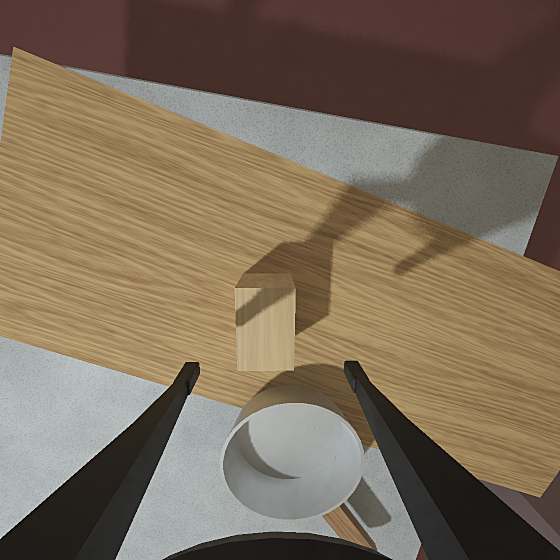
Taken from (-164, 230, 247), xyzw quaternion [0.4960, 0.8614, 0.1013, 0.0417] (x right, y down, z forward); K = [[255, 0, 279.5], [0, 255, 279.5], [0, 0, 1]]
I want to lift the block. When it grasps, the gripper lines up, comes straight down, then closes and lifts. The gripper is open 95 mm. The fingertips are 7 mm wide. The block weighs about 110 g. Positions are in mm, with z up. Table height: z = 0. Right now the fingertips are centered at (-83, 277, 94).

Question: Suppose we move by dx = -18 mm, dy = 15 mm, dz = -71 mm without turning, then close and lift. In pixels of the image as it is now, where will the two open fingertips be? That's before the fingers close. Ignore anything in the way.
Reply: (244, 318) and (346, 317)

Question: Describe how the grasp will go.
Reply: A finger hits the block on the way in.

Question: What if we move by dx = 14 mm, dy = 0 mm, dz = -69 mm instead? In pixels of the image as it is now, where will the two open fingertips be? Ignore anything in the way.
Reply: (213, 338) and (315, 338)

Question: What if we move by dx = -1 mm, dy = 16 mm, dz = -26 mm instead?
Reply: (229, 358) and (352, 357)

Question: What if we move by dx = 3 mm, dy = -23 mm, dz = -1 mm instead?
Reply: (166, 355) and (311, 354)

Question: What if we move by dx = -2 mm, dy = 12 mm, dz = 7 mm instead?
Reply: (214, 379) and (362, 378)
